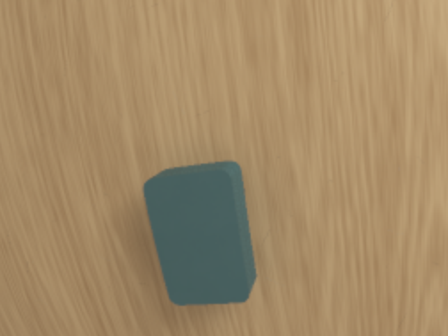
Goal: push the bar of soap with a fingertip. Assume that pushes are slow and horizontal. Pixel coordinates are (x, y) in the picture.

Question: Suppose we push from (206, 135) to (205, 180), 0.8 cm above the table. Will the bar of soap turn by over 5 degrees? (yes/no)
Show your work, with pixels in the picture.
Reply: In the picture, it goes mostly down.
The center of mass is at (202, 235).
The push's line passes through the center of mass.
Pushing down, through the center of mass, slides it with almost no turn.
Answer: no
